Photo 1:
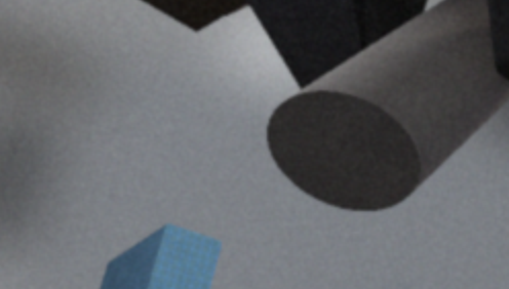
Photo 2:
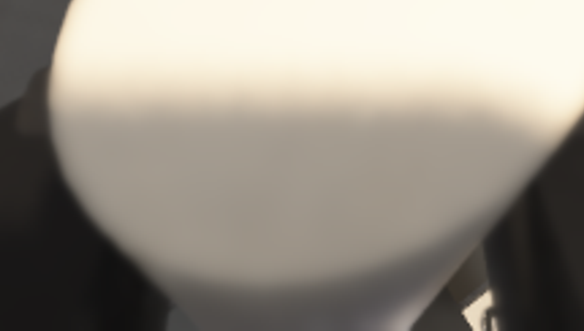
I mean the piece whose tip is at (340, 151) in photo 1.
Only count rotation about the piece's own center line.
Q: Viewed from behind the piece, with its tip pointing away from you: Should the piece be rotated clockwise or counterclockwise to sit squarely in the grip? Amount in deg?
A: clockwise, 31°
